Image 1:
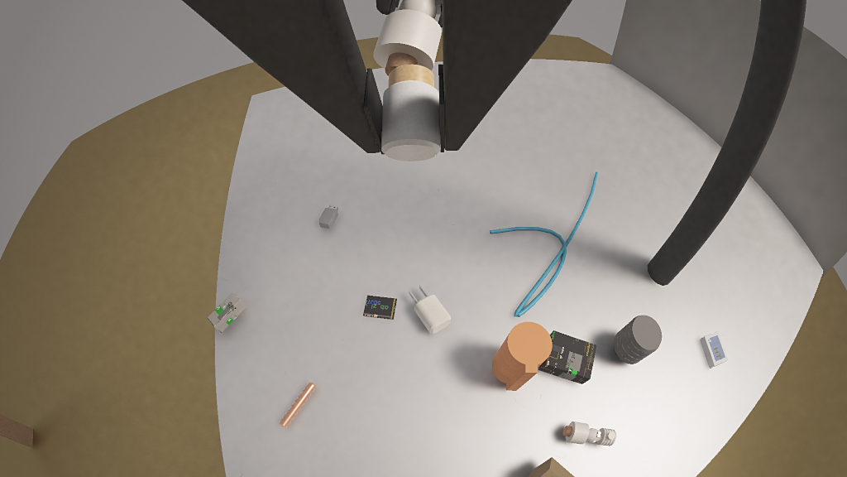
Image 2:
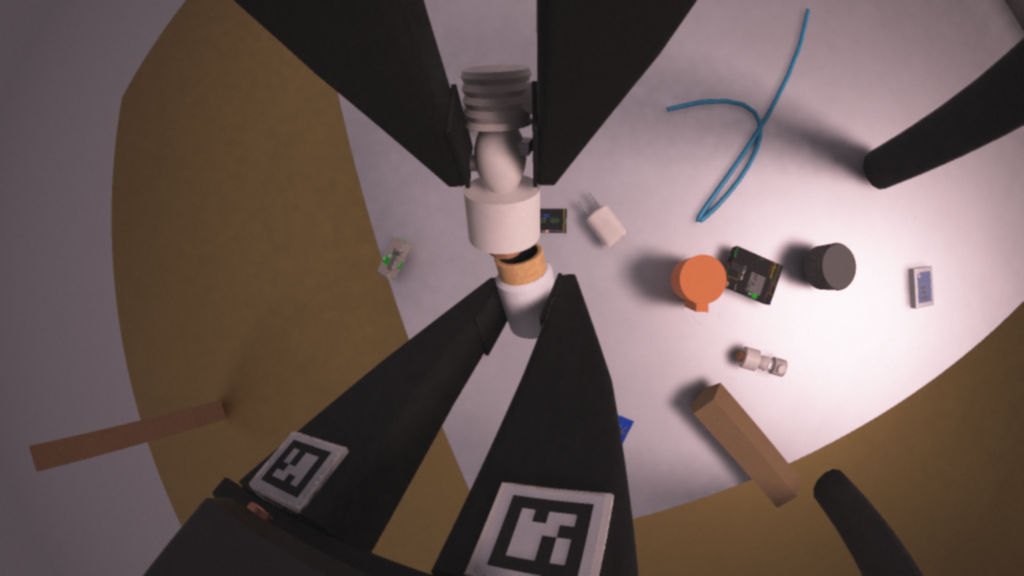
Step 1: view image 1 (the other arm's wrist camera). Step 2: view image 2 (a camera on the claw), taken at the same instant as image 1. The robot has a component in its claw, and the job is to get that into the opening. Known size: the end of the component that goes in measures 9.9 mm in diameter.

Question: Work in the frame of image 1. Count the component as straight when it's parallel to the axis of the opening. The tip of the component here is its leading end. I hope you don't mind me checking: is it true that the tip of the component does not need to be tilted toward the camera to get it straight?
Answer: No

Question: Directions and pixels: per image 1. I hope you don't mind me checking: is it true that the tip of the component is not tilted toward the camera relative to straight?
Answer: Yes

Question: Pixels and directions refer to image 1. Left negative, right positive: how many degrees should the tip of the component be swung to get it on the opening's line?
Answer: 12°

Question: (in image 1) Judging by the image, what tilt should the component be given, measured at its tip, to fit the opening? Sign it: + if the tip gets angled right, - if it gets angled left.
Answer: 12°

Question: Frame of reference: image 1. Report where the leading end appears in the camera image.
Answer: [399, 74]

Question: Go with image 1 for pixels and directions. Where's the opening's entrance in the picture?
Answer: [411, 76]

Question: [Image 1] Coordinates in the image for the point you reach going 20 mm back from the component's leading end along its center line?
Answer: [412, 28]

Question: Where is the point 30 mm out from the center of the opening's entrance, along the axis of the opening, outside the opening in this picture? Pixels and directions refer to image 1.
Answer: [411, 11]

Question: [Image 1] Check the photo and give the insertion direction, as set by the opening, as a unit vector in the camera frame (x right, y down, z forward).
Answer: [0.01, 1.00, -0.07]

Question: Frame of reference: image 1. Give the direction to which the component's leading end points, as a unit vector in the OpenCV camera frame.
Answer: [-0.20, 0.98, -0.03]

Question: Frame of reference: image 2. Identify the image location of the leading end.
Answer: [504, 250]

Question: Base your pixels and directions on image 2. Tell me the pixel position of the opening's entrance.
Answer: [518, 252]

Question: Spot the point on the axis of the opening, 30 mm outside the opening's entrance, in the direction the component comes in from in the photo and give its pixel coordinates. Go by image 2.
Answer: [492, 155]

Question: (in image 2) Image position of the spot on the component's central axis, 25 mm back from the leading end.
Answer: [500, 171]

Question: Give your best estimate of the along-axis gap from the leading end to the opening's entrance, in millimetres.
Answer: 1

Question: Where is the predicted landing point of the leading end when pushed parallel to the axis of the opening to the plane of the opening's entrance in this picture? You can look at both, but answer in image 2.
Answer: [505, 253]

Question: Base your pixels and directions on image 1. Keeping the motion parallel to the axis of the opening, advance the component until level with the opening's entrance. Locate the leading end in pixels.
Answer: [399, 76]

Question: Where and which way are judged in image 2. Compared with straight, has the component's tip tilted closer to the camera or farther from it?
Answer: Farther from the camera.

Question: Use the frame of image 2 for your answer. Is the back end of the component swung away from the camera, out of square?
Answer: No

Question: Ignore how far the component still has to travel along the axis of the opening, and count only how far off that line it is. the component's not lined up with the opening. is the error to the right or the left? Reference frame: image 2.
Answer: to the left

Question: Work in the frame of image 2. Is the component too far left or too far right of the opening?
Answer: left
